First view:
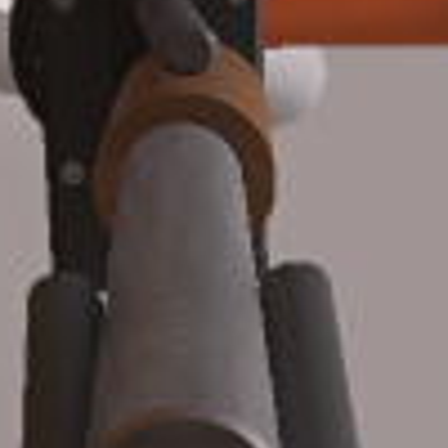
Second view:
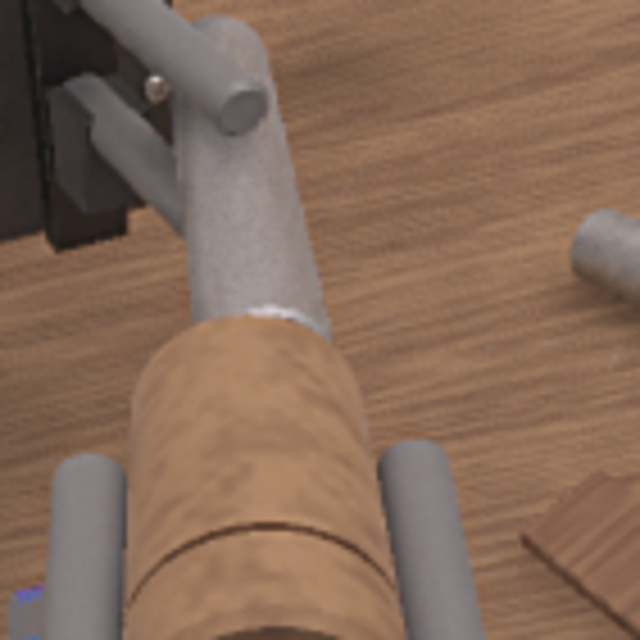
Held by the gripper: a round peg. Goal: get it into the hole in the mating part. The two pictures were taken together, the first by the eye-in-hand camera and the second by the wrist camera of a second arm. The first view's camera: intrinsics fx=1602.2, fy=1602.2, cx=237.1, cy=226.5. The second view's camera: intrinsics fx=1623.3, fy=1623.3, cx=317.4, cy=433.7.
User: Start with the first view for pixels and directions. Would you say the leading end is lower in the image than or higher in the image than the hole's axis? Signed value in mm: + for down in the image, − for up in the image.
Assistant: -3
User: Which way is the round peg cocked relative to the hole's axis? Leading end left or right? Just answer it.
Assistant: Left
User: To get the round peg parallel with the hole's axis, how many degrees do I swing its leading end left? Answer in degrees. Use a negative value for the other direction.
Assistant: -2
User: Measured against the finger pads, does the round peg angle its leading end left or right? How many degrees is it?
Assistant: Right, 2 degrees
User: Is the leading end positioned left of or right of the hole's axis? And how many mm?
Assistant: 0 mm
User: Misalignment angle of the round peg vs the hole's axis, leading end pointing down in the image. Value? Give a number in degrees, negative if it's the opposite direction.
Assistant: -2
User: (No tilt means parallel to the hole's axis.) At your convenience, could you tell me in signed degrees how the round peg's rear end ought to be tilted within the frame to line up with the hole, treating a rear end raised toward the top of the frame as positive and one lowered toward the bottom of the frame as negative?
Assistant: +2°
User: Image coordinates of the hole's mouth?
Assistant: [184, 183]
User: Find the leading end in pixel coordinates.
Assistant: [181, 180]
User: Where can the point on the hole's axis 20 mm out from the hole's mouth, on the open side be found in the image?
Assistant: [179, 220]
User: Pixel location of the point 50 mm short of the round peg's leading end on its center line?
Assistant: [182, 308]
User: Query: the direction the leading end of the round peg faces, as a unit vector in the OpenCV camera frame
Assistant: [-0.04, -0.30, 0.95]
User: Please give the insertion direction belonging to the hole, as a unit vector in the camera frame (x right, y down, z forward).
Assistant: [0.00, -0.27, 0.96]
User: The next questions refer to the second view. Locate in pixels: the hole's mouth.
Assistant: [247, 415]
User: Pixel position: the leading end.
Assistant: [268, 370]
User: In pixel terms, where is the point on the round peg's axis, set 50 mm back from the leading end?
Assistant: [236, 183]
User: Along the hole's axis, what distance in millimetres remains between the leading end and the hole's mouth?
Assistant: 10 mm
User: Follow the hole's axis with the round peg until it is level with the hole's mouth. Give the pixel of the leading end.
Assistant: [272, 414]
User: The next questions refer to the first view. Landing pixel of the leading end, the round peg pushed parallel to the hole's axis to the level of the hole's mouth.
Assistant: [183, 164]
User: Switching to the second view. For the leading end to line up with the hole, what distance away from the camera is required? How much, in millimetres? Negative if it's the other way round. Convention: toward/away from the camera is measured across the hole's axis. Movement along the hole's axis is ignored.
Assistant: 0
